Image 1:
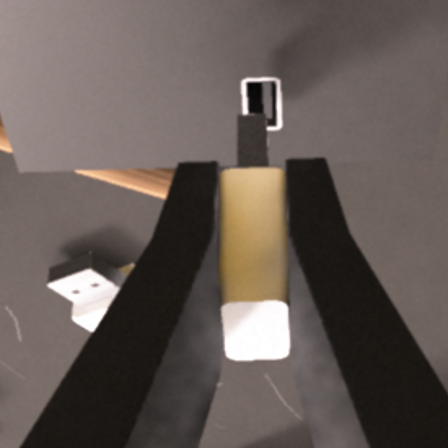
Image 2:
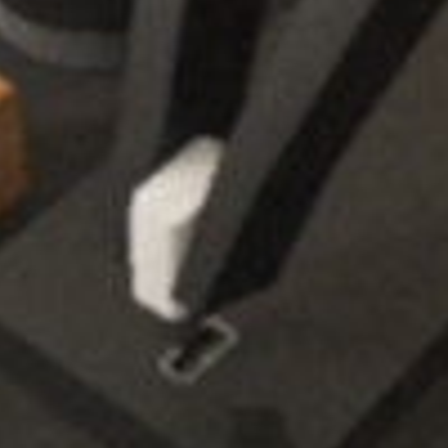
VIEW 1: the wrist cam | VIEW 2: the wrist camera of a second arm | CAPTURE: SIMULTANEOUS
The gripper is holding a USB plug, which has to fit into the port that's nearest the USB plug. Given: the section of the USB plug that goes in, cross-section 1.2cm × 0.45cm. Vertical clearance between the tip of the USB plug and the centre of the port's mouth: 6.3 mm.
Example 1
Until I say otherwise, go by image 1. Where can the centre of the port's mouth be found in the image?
(262, 104)
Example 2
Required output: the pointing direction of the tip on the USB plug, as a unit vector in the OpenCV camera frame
[-0.02, -0.78, 0.63]
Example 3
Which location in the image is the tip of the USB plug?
(253, 135)
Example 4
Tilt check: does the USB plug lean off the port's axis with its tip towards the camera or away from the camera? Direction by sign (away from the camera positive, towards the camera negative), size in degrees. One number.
0.0
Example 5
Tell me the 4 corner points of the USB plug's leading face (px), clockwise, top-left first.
(236, 113), (266, 112), (268, 157), (240, 158)
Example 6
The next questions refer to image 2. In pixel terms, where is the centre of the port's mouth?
(198, 350)
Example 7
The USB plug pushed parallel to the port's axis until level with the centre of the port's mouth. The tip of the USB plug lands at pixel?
(191, 345)
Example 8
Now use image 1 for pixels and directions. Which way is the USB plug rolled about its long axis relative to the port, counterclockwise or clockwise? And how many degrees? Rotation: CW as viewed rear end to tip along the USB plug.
0.0°
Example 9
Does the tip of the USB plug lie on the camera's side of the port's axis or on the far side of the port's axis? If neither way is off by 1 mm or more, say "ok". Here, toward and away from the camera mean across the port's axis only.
ok
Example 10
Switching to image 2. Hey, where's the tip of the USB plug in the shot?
(191, 322)
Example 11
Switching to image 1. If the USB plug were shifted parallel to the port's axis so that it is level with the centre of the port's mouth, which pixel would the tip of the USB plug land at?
(252, 104)
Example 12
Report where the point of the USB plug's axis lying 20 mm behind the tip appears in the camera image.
(254, 246)
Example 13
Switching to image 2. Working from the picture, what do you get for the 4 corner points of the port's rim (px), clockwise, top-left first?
(163, 365), (210, 321), (232, 335), (185, 380)
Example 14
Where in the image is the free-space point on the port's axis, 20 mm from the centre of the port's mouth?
(197, 273)
